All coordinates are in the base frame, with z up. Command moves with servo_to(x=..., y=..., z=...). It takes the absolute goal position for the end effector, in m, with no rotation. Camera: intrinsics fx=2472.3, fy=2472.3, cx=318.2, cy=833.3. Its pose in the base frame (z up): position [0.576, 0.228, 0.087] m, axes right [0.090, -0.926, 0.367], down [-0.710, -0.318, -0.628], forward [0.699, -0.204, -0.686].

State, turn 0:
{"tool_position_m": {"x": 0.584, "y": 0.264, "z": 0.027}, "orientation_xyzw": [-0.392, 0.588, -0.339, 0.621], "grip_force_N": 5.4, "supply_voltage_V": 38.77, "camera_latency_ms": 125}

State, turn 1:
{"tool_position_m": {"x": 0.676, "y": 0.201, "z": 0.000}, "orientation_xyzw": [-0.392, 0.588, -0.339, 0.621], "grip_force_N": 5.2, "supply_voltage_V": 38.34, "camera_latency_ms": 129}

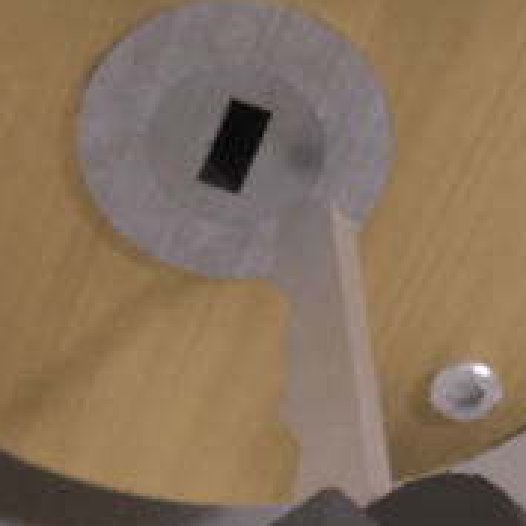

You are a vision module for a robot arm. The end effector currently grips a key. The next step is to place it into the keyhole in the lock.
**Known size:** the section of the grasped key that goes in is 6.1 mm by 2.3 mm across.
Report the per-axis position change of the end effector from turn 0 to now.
{"x": 0.092, "y": -0.063, "z": -0.027}
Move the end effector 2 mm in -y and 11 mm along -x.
servo_to(x=0.665, y=0.199, z=0.000)
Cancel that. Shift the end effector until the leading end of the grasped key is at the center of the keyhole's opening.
servo_to(x=0.679, y=0.207, z=0.001)
